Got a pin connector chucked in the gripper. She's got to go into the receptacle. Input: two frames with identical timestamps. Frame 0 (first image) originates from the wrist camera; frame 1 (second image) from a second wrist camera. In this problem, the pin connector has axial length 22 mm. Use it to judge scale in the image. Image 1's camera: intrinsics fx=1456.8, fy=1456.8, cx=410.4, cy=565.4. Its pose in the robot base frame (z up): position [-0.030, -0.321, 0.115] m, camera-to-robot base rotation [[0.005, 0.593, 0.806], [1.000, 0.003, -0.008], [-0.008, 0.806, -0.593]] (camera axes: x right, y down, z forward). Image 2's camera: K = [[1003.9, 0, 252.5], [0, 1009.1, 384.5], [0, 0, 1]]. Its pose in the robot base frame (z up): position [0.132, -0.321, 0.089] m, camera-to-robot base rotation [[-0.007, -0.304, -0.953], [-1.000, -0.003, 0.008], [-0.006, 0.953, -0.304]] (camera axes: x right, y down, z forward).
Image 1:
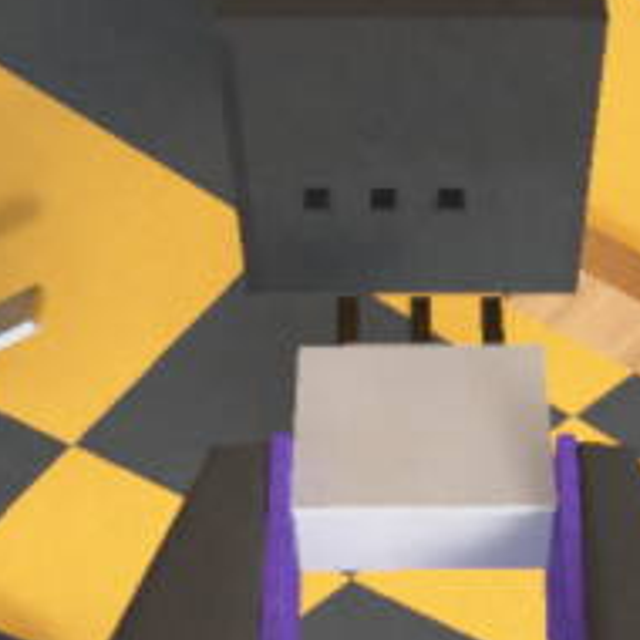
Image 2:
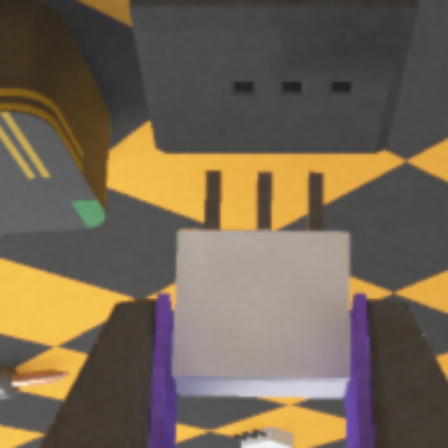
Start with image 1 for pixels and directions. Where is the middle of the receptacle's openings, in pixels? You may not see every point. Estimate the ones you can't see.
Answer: [382, 201]

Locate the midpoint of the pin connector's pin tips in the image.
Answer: [419, 304]

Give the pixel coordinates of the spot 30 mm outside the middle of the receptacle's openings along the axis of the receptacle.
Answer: [373, 513]

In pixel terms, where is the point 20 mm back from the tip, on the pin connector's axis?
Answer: [423, 518]

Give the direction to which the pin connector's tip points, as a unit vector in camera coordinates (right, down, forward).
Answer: [-0.01, -0.78, 0.62]

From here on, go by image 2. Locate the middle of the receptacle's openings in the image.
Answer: [292, 88]

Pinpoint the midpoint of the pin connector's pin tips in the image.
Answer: [264, 174]

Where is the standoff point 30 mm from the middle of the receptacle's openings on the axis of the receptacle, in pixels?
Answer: [294, 364]

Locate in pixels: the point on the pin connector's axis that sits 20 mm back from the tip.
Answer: [261, 368]

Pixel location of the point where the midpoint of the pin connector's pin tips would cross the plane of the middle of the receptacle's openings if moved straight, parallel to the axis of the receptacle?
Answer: [265, 84]

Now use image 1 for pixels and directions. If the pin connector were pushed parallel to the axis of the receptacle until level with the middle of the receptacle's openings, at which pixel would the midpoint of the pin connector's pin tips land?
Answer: [420, 208]

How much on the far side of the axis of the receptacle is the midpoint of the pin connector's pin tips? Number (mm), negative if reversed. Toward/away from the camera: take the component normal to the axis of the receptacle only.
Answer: 1

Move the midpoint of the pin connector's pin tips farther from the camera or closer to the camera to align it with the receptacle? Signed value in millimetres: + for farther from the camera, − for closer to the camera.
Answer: -1

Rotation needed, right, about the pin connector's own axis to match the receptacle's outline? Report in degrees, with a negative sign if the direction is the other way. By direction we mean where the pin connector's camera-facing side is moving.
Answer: 0

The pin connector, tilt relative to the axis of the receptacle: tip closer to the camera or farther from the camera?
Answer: farther

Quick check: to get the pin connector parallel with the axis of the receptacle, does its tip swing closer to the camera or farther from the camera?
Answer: closer

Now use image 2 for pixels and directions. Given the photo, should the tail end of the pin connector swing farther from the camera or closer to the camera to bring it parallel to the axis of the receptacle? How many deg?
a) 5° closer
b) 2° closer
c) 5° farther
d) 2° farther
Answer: b

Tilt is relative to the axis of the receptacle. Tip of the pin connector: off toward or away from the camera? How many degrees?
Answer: Toward, 2°
